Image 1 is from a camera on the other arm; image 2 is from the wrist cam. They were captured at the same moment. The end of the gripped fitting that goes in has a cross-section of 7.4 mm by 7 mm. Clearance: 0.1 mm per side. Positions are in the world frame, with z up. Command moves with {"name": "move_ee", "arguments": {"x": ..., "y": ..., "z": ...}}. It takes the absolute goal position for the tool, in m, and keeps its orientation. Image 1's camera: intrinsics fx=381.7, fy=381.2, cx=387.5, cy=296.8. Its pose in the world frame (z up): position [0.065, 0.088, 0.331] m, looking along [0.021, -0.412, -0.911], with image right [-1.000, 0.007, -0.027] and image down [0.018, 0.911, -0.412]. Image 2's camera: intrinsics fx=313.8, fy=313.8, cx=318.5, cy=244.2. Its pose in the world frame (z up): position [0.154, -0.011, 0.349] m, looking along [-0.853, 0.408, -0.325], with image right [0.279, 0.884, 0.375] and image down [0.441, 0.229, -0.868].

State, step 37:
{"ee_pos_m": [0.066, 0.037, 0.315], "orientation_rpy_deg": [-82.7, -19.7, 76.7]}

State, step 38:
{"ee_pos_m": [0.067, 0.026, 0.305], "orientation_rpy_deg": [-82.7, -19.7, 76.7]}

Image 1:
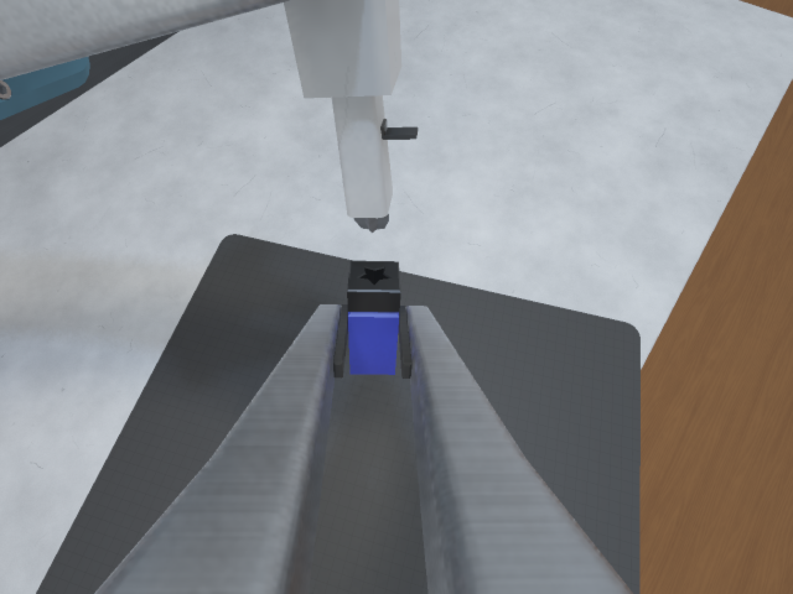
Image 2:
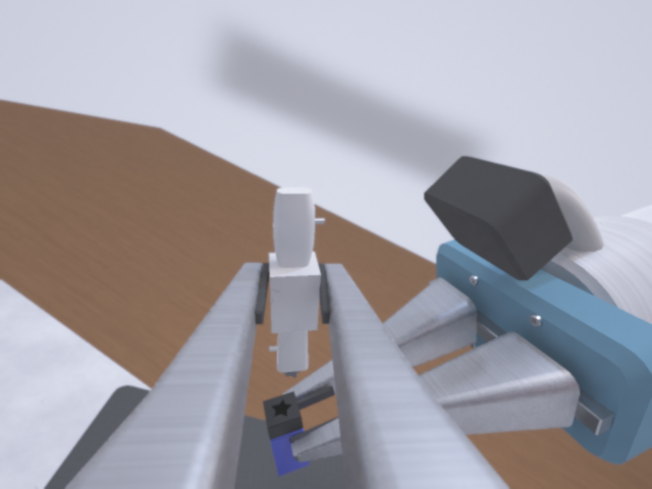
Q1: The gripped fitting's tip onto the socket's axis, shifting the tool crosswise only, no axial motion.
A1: {"name": "move_ee", "arguments": {"x": 0.067, "y": 0.020, "z": 0.302}}

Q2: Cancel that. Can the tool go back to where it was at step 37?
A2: {"name": "move_ee", "arguments": {"x": 0.066, "y": 0.037, "z": 0.315}}

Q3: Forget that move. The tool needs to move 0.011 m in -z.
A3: {"name": "move_ee", "arguments": {"x": 0.067, "y": 0.026, "z": 0.294}}
